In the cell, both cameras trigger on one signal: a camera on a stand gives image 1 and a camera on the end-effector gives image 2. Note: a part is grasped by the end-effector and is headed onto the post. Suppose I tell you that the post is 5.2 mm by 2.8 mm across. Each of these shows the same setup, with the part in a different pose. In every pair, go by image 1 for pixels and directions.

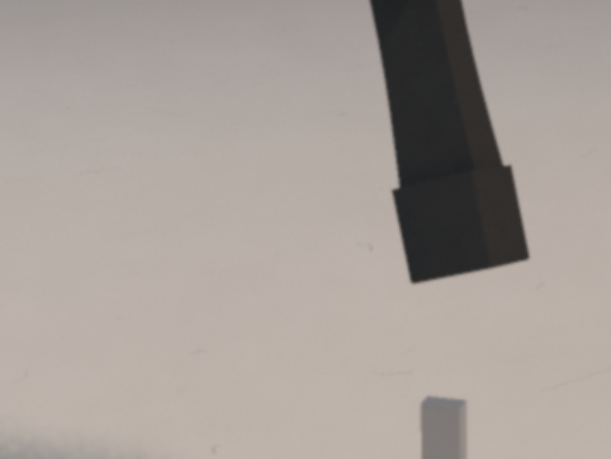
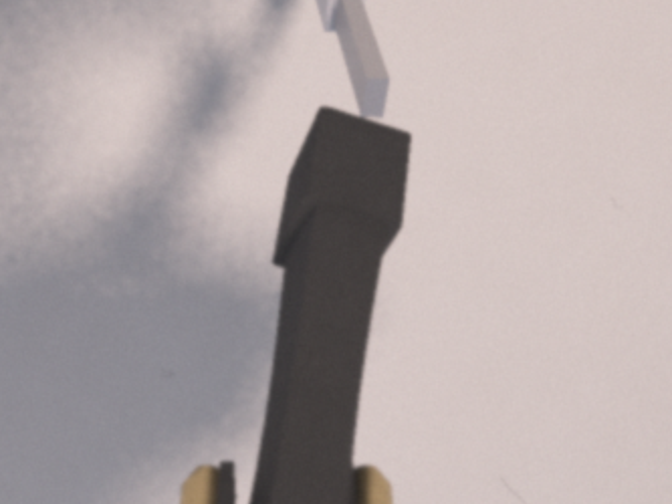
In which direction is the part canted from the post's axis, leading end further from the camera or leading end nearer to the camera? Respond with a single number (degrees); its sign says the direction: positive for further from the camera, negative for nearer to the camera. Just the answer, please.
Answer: -17
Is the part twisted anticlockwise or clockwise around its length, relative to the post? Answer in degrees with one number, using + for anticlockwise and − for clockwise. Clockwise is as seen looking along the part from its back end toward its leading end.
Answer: -12
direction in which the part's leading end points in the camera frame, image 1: [0.21, 0.97, 0.09]
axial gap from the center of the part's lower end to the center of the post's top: 0.016 m

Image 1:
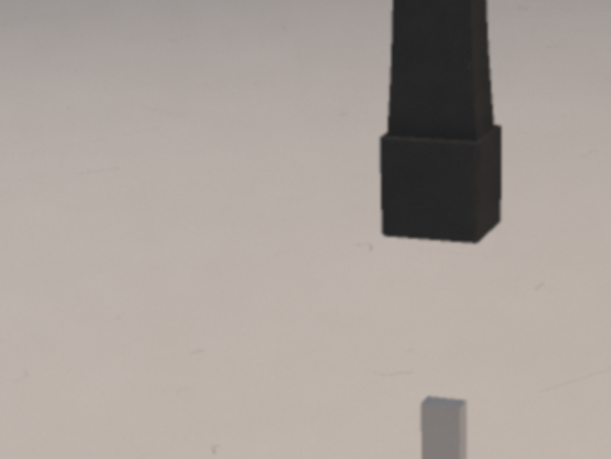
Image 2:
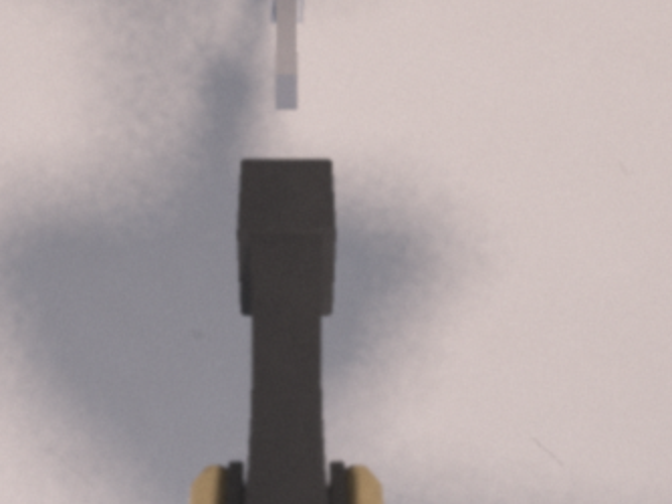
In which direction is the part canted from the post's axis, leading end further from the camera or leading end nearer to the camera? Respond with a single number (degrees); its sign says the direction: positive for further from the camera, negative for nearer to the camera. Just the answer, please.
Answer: 0
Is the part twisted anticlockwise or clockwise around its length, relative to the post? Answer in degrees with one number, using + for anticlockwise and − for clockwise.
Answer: 0
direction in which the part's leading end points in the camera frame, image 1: [0.03, 0.92, 0.39]
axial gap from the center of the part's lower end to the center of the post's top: 0.023 m

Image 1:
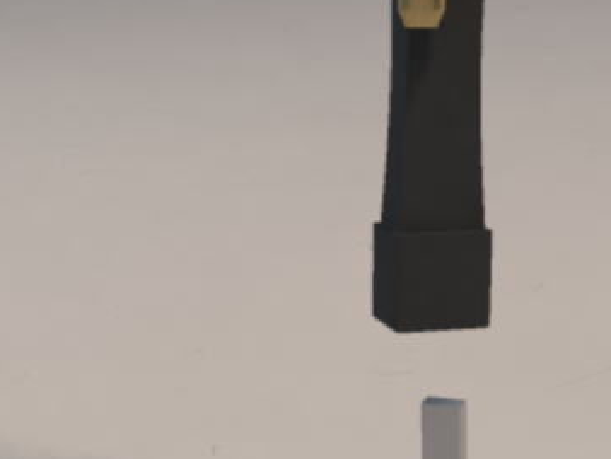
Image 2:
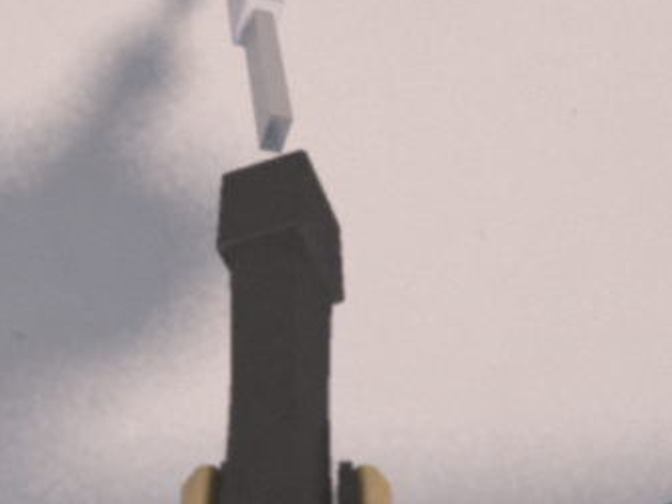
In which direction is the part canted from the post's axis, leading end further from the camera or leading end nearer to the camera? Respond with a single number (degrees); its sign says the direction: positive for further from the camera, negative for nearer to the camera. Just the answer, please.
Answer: -6
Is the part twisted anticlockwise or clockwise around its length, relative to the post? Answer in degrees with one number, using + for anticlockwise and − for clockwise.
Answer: 38
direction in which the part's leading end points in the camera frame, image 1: [-0.01, 0.96, 0.29]
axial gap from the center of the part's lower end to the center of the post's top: 0.011 m

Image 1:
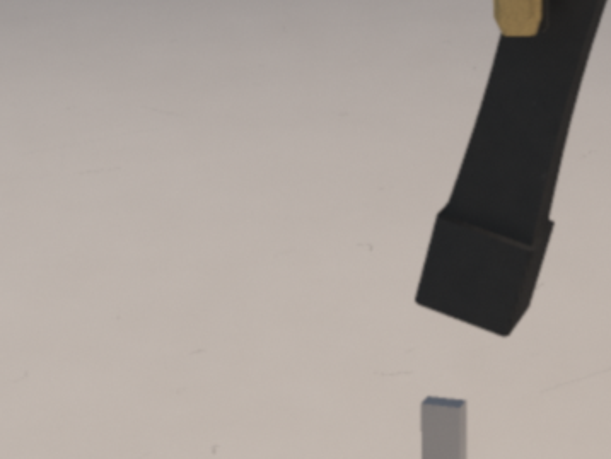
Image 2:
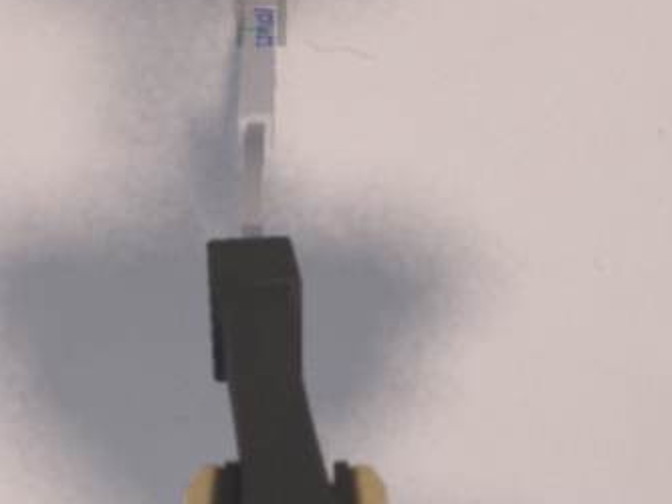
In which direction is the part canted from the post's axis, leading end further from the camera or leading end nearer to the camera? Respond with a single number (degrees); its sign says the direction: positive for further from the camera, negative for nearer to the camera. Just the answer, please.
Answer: 10
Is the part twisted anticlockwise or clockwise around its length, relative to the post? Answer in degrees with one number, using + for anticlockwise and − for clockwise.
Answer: 0
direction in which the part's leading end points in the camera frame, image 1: [-0.20, 0.81, 0.54]
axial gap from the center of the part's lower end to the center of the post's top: 0.013 m
